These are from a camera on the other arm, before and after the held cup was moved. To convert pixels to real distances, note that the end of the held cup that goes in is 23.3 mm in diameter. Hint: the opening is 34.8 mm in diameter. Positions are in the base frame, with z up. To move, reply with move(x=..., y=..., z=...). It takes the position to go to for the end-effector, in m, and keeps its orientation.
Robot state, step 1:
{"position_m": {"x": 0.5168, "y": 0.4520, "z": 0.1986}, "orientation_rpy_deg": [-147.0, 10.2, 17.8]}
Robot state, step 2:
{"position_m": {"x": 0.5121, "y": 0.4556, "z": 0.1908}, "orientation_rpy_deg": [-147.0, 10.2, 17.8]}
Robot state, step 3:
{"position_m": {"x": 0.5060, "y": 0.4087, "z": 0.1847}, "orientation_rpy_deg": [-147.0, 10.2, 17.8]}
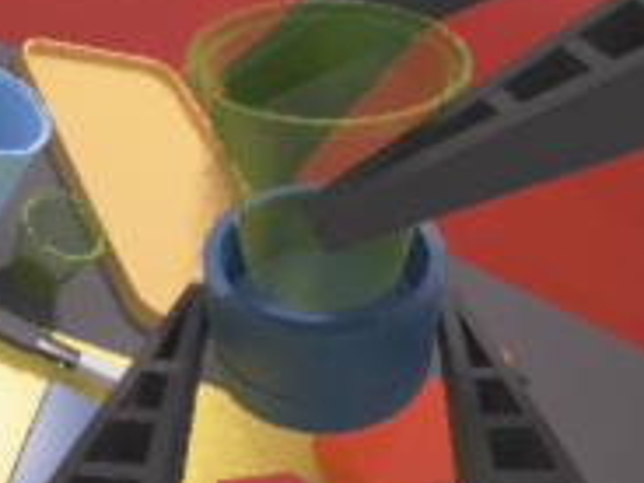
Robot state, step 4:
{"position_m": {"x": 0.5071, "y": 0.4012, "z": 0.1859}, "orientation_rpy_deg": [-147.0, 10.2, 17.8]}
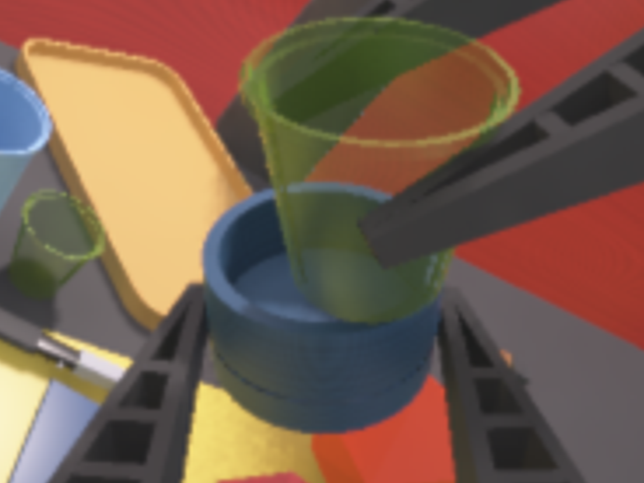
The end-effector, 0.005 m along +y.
move(x=0.5071, y=0.4062, z=0.1859)

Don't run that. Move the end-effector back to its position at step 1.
move(x=0.5168, y=0.4520, z=0.1986)
